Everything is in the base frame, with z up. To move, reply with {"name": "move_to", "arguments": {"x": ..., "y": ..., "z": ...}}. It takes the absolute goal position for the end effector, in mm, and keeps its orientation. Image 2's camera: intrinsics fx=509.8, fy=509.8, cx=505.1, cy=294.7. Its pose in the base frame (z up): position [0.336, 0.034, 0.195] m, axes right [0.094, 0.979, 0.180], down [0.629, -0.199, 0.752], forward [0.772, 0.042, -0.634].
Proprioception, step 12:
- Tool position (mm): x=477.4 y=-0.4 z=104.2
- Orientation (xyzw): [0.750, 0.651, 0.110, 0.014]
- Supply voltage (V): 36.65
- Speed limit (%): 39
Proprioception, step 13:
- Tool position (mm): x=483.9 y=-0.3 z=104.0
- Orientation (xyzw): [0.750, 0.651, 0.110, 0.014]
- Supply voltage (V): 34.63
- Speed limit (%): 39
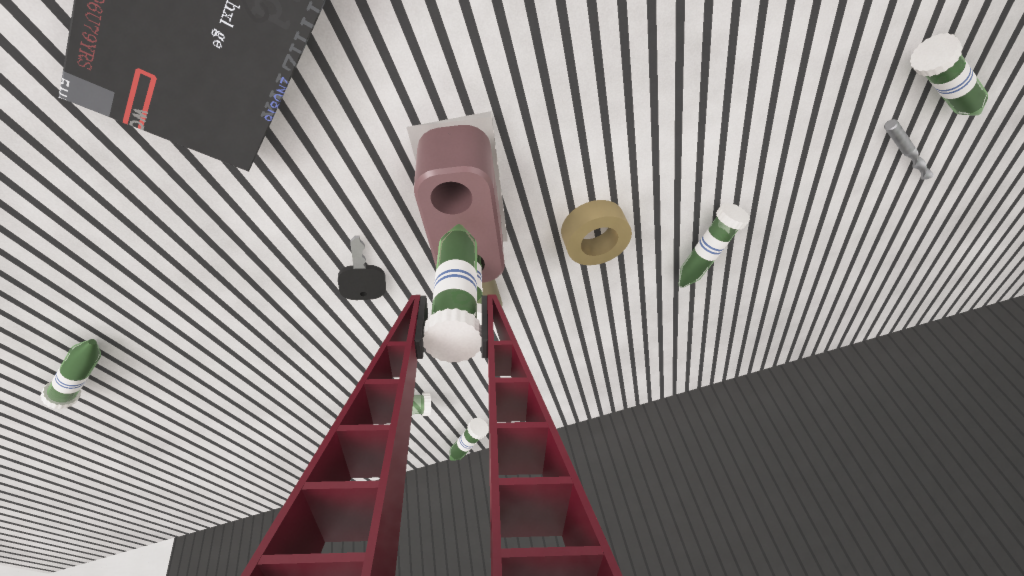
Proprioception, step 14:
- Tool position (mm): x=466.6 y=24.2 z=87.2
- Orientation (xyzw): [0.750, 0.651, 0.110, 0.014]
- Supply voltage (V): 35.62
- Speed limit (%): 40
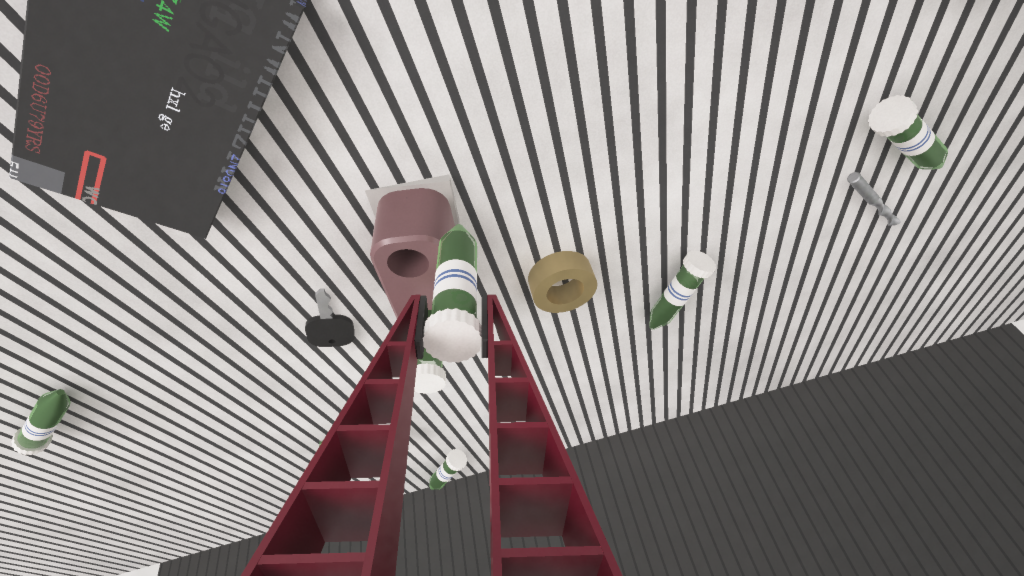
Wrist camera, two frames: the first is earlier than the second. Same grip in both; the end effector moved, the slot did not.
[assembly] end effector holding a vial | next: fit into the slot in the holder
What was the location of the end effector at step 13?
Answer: x=483.9 y=-0.3 z=104.0
